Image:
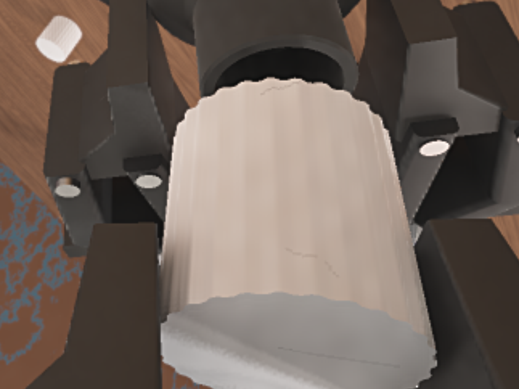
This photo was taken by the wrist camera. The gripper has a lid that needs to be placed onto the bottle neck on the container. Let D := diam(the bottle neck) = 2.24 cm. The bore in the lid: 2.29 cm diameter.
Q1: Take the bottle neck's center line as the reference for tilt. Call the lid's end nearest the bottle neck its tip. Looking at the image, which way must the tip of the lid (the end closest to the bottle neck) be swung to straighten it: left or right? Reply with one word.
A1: left
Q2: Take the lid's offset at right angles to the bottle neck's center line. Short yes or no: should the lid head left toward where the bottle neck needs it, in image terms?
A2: No
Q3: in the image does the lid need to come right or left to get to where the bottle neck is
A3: right
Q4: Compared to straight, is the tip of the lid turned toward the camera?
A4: No
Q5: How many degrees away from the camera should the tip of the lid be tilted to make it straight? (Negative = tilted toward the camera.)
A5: -7°
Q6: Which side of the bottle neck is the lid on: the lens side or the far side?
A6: the lens side
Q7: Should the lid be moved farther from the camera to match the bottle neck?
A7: Yes
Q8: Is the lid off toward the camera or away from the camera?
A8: toward the camera
